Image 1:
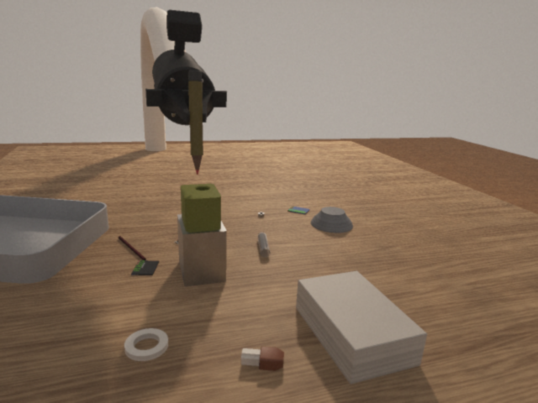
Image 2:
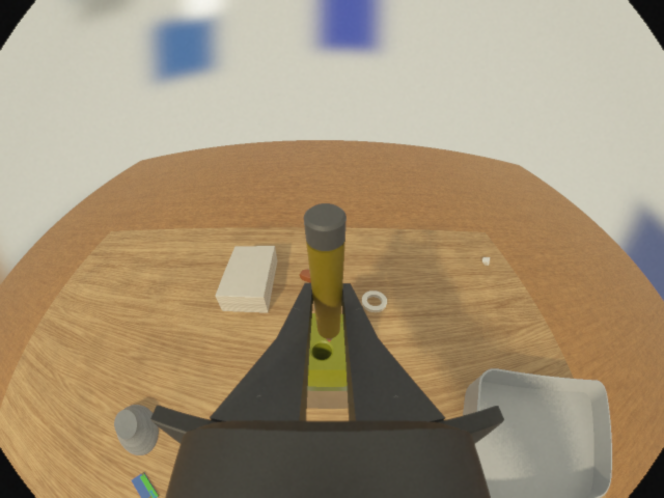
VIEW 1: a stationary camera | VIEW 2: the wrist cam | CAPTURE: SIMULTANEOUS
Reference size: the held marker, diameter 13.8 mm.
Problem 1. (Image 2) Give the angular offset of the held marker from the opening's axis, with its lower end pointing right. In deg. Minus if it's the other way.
1.3
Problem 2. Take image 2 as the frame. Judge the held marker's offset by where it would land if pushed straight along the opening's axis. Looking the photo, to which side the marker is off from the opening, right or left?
Right
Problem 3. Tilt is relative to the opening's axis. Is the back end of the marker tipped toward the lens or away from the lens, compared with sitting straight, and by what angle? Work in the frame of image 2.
Toward the lens, 9.3°
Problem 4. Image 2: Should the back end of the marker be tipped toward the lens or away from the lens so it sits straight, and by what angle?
Away from the lens, 9.3°
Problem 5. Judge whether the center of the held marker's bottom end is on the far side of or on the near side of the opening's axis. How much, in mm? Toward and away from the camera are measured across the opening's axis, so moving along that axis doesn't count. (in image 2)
Near side, 1 mm
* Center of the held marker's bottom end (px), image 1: (197, 174)
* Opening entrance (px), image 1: (202, 188)
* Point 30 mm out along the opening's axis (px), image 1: (202, 161)
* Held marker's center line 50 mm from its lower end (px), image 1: (196, 128)
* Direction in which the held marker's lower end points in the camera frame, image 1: [-0.01, 0.98, 0.19]
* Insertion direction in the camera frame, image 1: [-0.05, 0.94, 0.34]
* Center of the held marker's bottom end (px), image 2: (329, 340)
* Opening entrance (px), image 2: (321, 350)
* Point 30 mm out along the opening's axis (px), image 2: (321, 328)
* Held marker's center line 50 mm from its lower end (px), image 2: (327, 305)
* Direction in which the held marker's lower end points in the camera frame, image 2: [0.00, 0.68, 0.74]
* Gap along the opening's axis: 16 mm
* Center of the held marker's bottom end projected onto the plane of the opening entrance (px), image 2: (329, 351)
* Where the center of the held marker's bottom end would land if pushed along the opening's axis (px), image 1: (197, 188)
